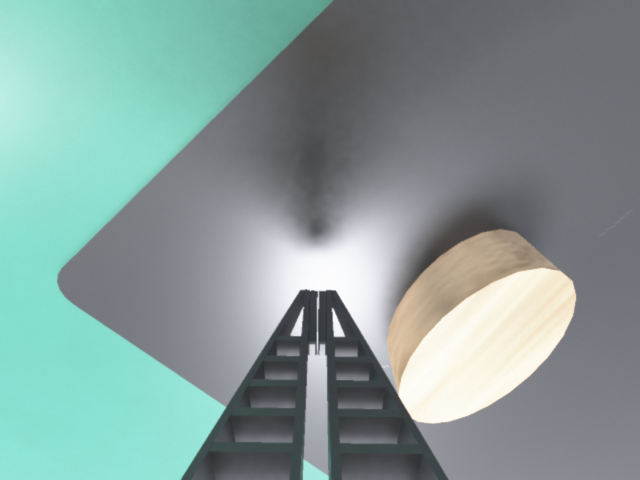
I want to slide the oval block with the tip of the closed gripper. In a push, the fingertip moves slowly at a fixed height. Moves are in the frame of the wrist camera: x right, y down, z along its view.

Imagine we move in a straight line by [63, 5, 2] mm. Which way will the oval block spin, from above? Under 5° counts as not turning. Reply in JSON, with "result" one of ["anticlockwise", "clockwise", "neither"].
{"result": "clockwise"}

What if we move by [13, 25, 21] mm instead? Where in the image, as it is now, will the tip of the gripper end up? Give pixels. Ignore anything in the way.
[353, 352]

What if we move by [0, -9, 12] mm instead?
[318, 263]
